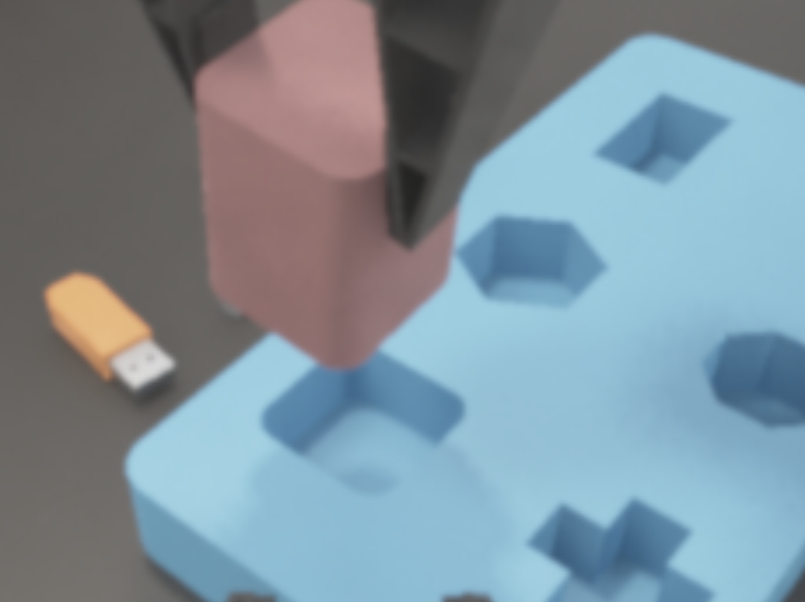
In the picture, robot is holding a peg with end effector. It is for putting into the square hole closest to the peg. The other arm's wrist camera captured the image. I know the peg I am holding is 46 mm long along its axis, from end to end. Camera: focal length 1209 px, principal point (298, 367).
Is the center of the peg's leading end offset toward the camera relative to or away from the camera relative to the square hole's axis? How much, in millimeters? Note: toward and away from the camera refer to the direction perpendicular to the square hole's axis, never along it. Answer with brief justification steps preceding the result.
Leading end at (330, 275), square hole at (363, 413)
Gap along the axis ≈ 45.9 mm
Pushed straight in, it lands at (333, 434)
Its miss has a component of 21.1 px toward the camera
Scale that way ≈ 3.46 px/mm
Offset = 21.1 / 3.46 = 6.1 mm
=> Toward, 6.1 mm

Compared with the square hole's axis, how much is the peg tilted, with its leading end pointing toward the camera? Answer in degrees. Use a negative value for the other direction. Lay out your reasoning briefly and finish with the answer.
Leading end at (330, 275)
30 mm back along its center line: (335, 155)
If it were straight, that would be at (328, 142)
The difference has a component of 11.9 px toward the camera
At about 3.51 px/mm, that's 11.9 / 3.51 = 3.4 mm
Its top leans asin(3.4 / 30) = 7° that way, so its leading end points away from the camera
=> -7

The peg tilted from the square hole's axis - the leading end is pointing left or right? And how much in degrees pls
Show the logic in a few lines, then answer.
Leading end at (330, 275)
30 mm back along its center line: (335, 155)
If it were straight, that would be at (328, 142)
The difference has a component of 7.0 px right
At about 5.91 px/mm, that's 7.0 / 5.91 = 1.2 mm
Its top leans asin(1.2 / 30) = 2° that way, so its leading end points left
=> Left, 2°
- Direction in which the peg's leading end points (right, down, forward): [0.00, 0.61, 0.79]
